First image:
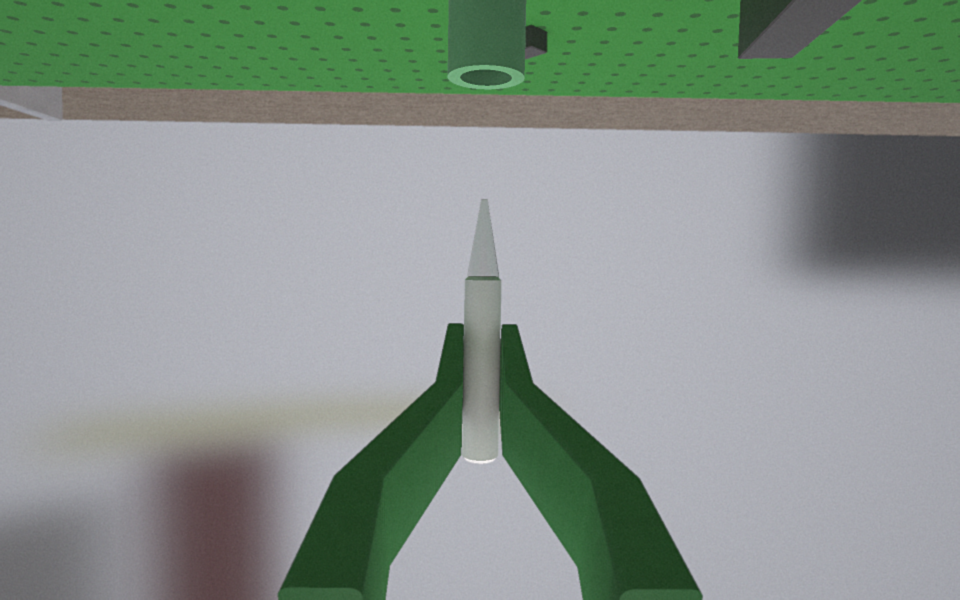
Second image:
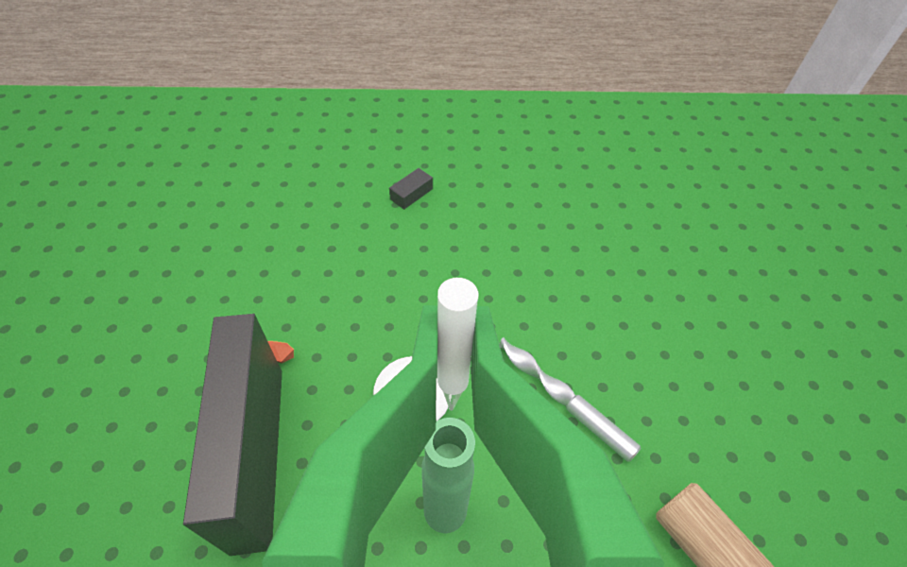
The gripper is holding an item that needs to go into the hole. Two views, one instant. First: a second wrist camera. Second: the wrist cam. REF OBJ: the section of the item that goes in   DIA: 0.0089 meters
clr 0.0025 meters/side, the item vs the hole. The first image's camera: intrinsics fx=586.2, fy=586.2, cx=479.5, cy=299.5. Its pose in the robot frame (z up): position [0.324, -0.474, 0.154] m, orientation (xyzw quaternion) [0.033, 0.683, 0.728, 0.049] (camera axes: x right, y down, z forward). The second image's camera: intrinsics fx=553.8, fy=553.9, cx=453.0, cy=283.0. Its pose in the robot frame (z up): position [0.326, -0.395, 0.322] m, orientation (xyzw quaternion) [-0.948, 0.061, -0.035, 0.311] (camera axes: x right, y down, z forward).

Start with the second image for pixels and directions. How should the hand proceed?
It's lined up and straight, so slide it straight in.
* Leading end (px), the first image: (484, 199)
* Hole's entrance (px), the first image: (485, 78)
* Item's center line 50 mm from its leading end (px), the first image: (481, 381)
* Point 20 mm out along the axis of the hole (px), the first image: (484, 154)
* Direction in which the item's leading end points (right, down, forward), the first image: [0.02, -1.00, -0.07]
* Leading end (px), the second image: (451, 408)
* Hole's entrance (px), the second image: (449, 441)
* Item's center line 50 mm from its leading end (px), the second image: (455, 335)
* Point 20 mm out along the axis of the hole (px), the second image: (451, 422)
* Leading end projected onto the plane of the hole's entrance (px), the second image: (449, 440)
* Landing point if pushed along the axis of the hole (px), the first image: (486, 78)
